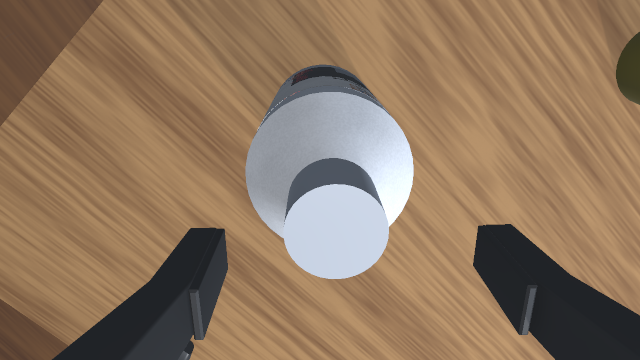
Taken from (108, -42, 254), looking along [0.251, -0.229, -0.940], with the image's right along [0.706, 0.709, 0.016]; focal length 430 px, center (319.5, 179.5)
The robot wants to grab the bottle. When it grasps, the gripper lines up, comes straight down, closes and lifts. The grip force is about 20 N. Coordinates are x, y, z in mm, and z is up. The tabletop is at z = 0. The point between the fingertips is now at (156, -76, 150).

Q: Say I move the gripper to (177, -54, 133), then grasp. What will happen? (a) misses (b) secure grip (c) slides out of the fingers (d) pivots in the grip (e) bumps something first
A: e

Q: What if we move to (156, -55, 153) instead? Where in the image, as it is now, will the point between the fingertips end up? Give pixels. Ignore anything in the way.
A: (409, 203)

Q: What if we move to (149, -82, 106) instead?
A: (315, 188)

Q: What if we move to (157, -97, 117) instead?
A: (303, 242)
